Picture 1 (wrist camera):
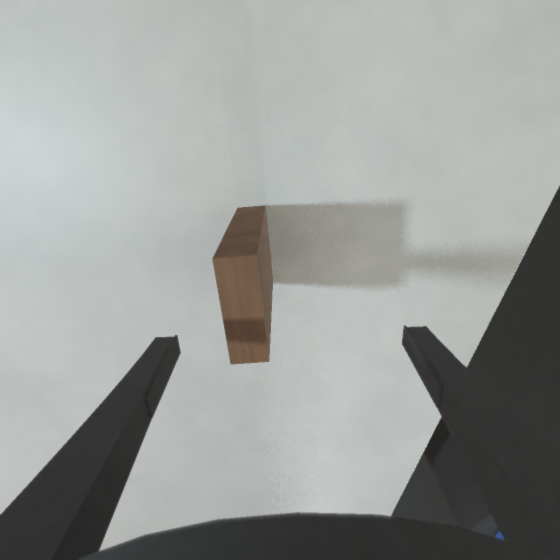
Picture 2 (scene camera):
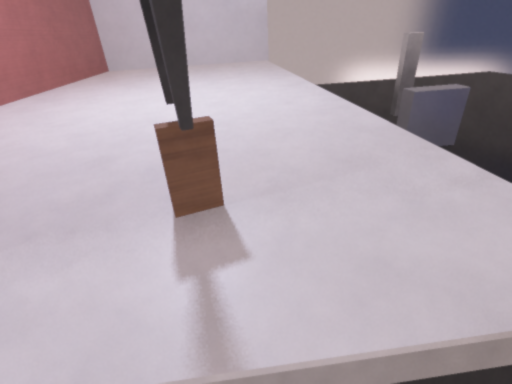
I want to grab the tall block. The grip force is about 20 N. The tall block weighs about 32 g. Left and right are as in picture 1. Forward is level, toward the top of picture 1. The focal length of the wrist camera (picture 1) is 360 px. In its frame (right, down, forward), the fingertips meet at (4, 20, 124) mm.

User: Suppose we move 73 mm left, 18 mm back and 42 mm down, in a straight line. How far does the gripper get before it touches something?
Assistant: About 55 mm

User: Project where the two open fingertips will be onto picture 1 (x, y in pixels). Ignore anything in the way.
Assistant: (52, 324) and (213, 317)

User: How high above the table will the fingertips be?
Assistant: 47 mm

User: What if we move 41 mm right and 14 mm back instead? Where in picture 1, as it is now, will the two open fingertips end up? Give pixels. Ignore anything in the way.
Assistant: (296, 376) and (511, 367)

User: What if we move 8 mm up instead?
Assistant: (173, 357) and (409, 347)

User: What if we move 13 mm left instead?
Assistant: (142, 343) and (365, 334)

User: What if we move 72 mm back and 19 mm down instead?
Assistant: (206, 448) and (368, 442)

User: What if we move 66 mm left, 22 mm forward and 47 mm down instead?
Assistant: (51, 241) and (225, 233)

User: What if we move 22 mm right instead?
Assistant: (242, 343) and (466, 334)

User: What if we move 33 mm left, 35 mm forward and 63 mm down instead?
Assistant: (135, 203) and (300, 195)

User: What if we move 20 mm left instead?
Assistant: (120, 343) and (342, 334)
